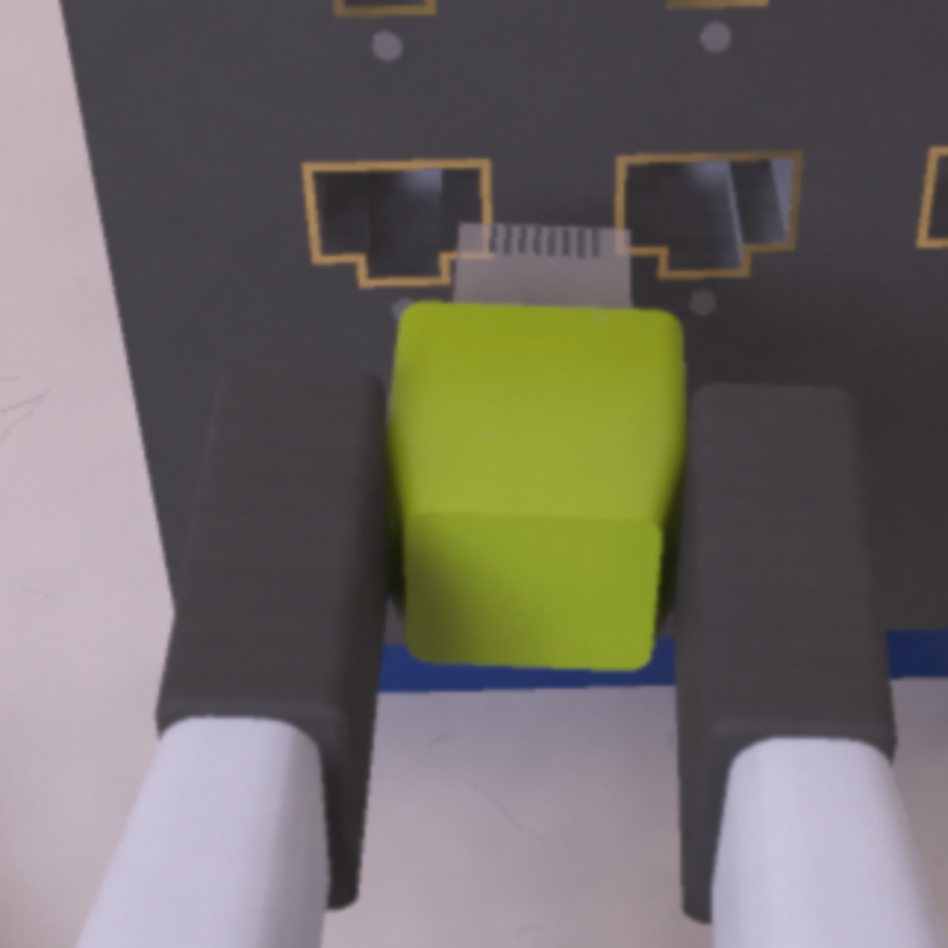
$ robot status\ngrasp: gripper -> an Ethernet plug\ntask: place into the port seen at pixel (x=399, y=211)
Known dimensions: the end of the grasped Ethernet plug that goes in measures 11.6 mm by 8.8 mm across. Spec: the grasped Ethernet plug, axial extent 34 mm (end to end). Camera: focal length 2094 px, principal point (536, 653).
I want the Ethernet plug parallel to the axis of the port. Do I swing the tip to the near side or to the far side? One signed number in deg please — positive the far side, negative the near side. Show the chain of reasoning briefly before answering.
If it were straight, the Ethernet plug would be seen about 34° from end-on
It's seen about 33° from end-on
Its back end leans 34 - 33 = 1° to the near side, so its tip points to the far side
So: -1

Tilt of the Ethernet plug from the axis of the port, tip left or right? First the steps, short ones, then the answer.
Tip at (543, 265)
30 mm back along its center line: (532, 546)
If it were straight, that would be at (557, 552)
The difference has a component of 24.7 px left
At about 16.84 px/mm, that's 24.7 / 16.84 = 1.5 mm
Its back end leans asin(1.5 / 30) = 3° that way, so its tip points right
So: Right

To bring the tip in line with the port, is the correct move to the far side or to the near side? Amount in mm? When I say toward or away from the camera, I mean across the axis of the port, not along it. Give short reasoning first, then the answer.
Tip at (543, 265), port at (399, 211)
Gap along the axis ≈ 9.8 mm
Pushed straight in, it lands at (539, 188)
Its miss has a component of 24.0 px to the near side
Scale that way ≈ 11.81 px/mm
Offset = 24.0 / 11.81 = 2.0 mm
So: Far side, 2.0 mm
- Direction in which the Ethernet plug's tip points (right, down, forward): [0.02, -0.69, 0.72]
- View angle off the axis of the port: 33°
